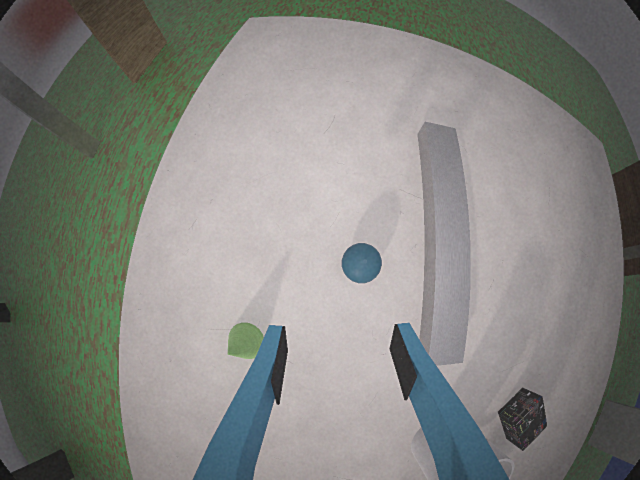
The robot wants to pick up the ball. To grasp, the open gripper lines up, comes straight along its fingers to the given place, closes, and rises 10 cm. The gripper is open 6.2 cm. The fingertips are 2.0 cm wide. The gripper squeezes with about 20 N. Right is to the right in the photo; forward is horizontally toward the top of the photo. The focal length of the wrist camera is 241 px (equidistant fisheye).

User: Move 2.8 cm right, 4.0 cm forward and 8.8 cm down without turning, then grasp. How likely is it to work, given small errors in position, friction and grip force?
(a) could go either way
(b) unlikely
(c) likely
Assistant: c

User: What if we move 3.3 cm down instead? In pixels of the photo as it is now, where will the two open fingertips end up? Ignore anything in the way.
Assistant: [293, 328] and [379, 327]

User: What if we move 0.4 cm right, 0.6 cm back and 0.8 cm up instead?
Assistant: [291, 352] and [401, 349]
